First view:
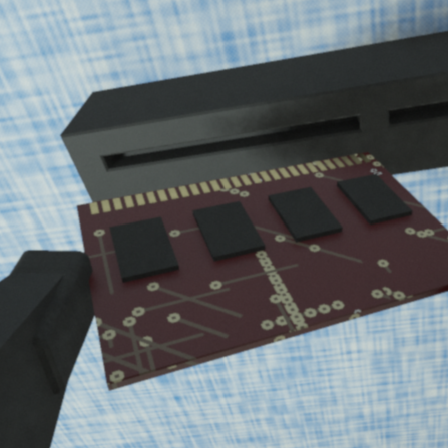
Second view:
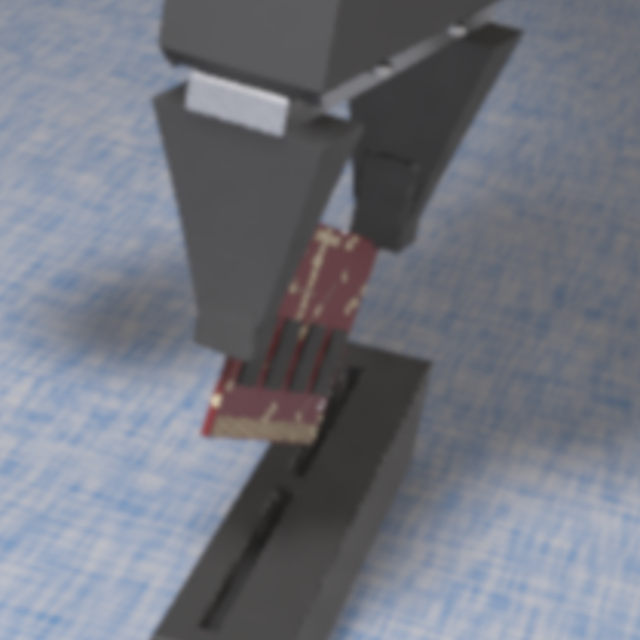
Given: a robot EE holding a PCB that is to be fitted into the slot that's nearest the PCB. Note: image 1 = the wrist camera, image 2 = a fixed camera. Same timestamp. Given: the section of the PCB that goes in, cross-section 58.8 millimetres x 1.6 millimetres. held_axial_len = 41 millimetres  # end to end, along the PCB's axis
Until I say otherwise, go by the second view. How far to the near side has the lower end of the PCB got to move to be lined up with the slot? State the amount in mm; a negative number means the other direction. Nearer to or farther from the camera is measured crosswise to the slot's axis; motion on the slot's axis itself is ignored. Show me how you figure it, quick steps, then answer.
The second view: leading end at [258, 439], slot at [249, 554]
The first view: leading end at [235, 179], slot at [229, 144]
Let g be the gap along the axis, d the offset away from the second view's camera, and s the offset to the right in the second view
s ≈ -2.2 mm
In the second view it looks 21.1 mm out along the axis: 0.88 g + 0.48 d = 21.1
In the first view it looks 2.3 mm across the axis (right is positive): 0.84 d + 0.54 s = 2.3
Solving: g = 21.7 mm, d = 4.2 mm
Answer: 4.2
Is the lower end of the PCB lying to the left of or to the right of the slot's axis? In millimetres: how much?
2.2 mm left
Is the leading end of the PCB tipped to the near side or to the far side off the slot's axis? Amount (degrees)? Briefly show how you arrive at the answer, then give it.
If it were straight, the PCB would be seen about 64° from end-on
It's seen about 85° from end-on
Its rear end leans 85 - 64 = 21° to the far side, so its leading end points to the near side
Answer: 21 deg to the near side
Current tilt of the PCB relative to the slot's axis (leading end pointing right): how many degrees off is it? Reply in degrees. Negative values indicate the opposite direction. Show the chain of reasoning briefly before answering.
Leading end at [258, 439]
30 mm back along its center line: [312, 284]
If it were straight, that would be at [286, 290]
The difference has a component of 25.1 px right
At about 5.52 px/mm, that's 25.1 / 5.52 = 4.5 mm
Its rear end leans asin(4.5 / 30) = 9° that way, so its leading end points left
Answer: -9
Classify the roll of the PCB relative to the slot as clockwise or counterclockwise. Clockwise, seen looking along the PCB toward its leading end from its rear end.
clockwise
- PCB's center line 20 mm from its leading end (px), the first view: [271, 238]
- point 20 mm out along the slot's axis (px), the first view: [221, 189]
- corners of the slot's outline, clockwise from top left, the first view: [102, 157], [359, 116], [360, 130], [108, 170]
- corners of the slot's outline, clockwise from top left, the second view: [279, 486], [295, 490], [216, 631], [197, 625]
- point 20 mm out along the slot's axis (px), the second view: [267, 460]
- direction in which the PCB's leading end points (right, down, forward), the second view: [-0.32, 0.93, 0.19]
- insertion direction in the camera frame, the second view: [-0.13, 0.85, 0.52]
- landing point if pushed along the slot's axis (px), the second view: [240, 541]
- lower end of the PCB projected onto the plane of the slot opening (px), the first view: [242, 130]
